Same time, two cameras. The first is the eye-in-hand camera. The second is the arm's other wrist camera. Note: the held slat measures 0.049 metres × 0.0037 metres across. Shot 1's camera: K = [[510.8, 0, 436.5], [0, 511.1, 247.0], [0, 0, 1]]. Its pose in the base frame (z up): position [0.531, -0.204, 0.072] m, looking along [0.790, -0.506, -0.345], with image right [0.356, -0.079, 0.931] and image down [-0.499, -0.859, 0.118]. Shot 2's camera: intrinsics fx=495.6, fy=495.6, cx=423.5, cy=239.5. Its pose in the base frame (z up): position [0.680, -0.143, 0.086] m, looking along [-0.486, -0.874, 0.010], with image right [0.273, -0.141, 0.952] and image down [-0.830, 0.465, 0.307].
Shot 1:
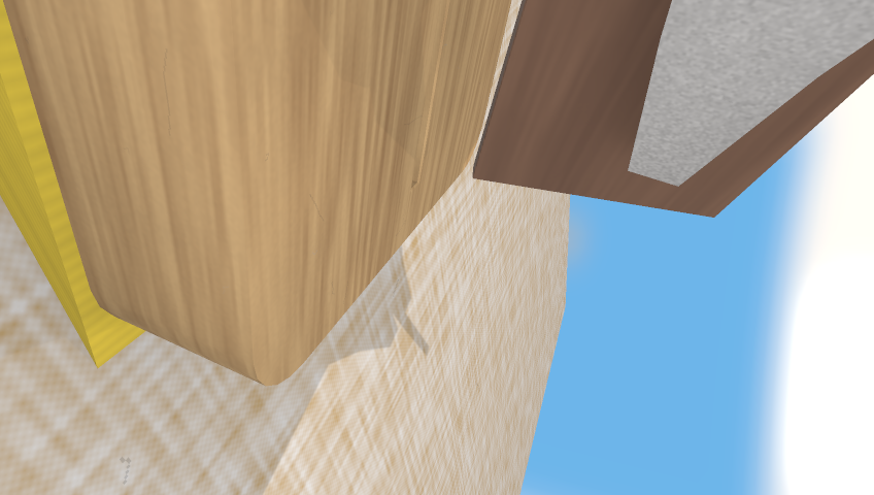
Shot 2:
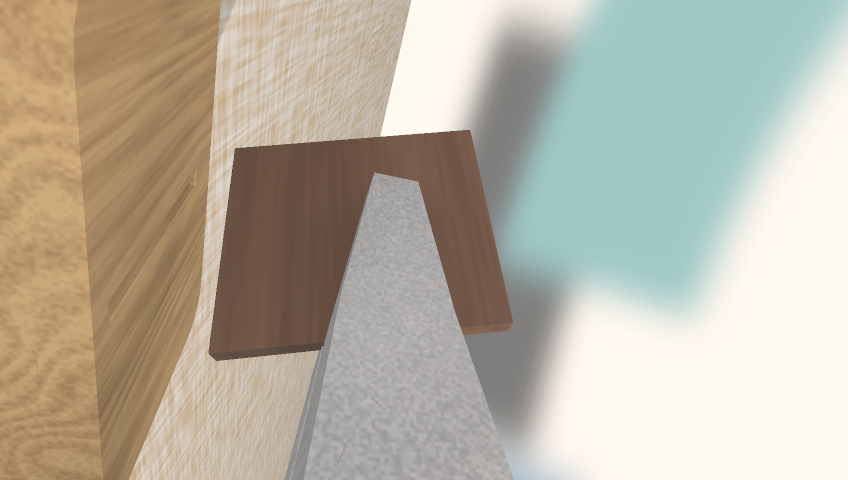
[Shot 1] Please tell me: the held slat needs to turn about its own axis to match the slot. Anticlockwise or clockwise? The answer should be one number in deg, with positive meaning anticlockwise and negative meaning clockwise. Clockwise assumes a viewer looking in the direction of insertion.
-25

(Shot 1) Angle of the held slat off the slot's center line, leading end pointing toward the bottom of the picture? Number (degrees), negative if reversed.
6

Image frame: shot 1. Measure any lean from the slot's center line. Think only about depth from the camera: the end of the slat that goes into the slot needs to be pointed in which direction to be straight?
Away from the camera

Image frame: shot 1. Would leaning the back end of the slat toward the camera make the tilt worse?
No

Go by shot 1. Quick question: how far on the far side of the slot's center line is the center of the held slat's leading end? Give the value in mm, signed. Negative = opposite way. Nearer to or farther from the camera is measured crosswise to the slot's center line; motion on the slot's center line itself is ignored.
0.0

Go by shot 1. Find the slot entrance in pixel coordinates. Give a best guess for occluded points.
(434, 67)

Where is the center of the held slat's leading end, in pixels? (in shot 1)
(498, 86)

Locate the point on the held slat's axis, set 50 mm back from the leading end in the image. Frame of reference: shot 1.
(770, 133)

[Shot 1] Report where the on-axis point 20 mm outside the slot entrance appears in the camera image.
(541, 98)

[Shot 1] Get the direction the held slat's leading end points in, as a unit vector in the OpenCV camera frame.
[-0.99, -0.15, -0.05]

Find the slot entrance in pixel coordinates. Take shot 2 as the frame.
(161, 231)

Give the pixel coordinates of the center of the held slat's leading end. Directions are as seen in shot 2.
(225, 242)

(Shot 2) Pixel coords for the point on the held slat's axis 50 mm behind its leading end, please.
(467, 220)

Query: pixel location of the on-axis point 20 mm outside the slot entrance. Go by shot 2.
(265, 248)

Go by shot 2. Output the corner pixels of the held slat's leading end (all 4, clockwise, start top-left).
(234, 148), (239, 159), (215, 361), (207, 354)

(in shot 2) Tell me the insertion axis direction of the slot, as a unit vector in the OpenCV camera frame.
[-0.96, -0.17, -0.24]

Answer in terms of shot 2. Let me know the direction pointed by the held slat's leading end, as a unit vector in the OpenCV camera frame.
[-0.99, 0.09, -0.06]

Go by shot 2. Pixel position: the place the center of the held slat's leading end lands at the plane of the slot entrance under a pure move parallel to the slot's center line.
(161, 231)

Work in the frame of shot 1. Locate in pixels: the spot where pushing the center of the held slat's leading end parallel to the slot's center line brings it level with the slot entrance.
(434, 67)

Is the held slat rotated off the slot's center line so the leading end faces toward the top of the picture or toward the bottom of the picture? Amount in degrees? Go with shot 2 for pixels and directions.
Down, 15°

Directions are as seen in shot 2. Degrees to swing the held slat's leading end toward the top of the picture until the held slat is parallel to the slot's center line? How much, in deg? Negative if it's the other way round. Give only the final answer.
15

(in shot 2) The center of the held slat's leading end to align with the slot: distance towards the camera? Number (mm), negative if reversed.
0.0

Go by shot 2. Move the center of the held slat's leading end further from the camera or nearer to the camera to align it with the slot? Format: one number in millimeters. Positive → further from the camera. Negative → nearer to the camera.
0.0

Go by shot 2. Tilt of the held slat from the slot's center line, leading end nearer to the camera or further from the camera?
Further

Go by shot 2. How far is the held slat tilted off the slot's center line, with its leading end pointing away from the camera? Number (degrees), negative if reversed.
11
